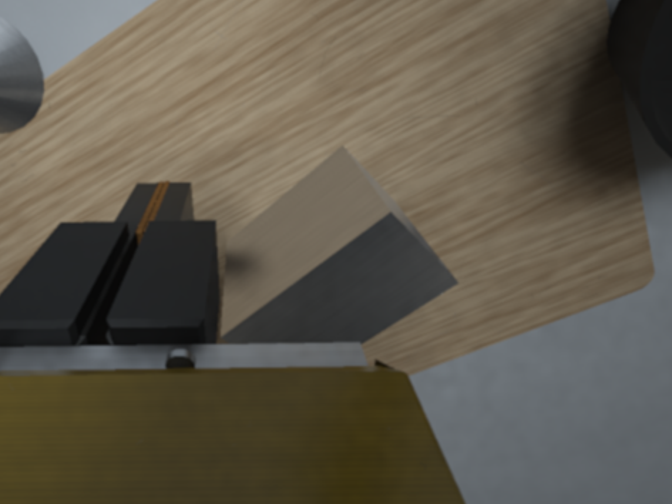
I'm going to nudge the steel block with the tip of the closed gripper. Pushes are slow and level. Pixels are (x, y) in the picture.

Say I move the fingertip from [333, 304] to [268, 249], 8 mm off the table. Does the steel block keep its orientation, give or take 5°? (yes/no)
no
